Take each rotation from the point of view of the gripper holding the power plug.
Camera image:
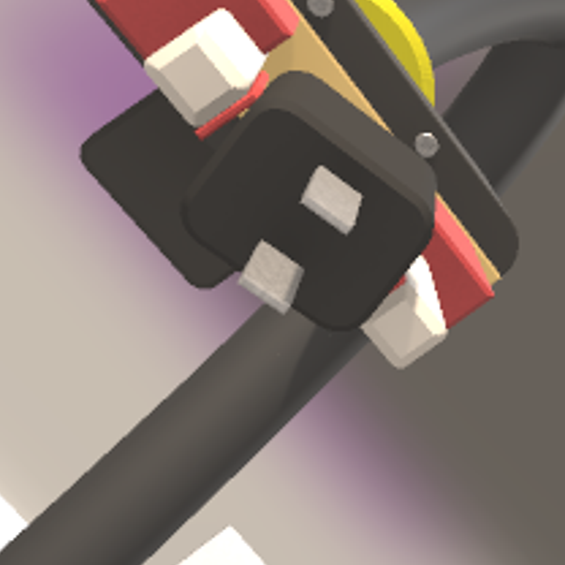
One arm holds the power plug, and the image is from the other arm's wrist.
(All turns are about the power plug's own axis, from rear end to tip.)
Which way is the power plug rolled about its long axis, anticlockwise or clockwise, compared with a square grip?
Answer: Clockwise
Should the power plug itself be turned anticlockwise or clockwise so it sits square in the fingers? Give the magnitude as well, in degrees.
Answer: Anticlockwise, 16 deg
